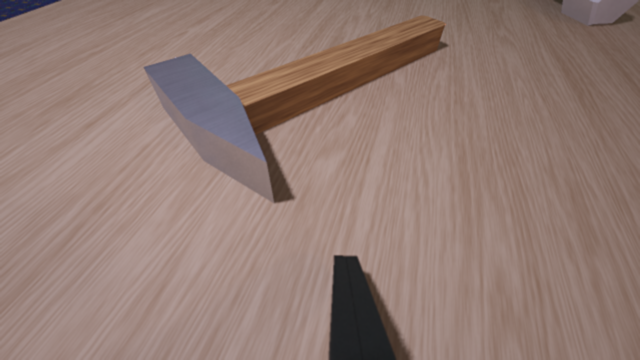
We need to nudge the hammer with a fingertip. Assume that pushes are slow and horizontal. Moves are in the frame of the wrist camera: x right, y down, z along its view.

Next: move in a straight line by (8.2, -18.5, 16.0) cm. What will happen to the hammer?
It slides, and turns counterclockwise by about 10° (seen from above).

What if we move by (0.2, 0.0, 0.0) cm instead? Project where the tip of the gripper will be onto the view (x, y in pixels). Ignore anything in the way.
(350, 269)
